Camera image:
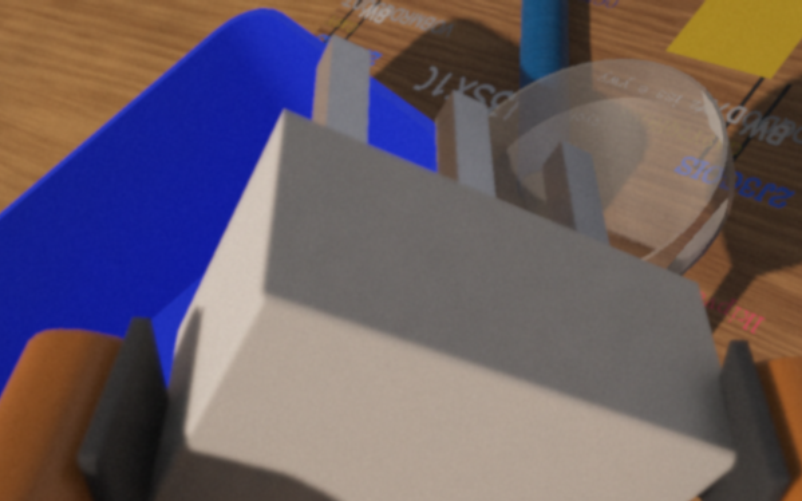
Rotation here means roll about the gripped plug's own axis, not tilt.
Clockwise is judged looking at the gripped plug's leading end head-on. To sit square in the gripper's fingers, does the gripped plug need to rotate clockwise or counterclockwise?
clockwise

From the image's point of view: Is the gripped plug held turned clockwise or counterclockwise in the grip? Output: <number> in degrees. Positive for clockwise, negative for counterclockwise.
27
